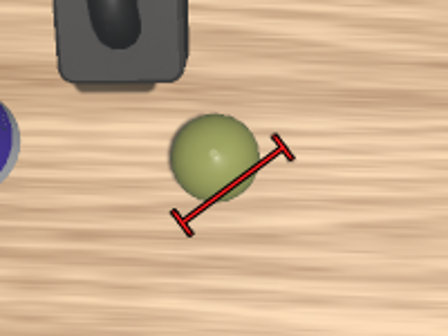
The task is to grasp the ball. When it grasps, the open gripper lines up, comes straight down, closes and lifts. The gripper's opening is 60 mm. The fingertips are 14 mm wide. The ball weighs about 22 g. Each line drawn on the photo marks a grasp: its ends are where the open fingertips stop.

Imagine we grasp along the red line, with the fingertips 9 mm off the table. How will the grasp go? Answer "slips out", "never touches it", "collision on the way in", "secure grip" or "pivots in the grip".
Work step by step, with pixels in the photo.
Open fingertips: (182, 222) and (283, 147)
Way in: clear.
The fingers overlap it by 31 mm from their tips.
Width at the pads: 39 mm
Once gripped, the pads press on it about 20° from head-on.
Weight: about 22 g
Center of mass: (215, 158), 14 mm horizontally from the middle of where it's gripped
The pads can hold that.
Answer: secure grip
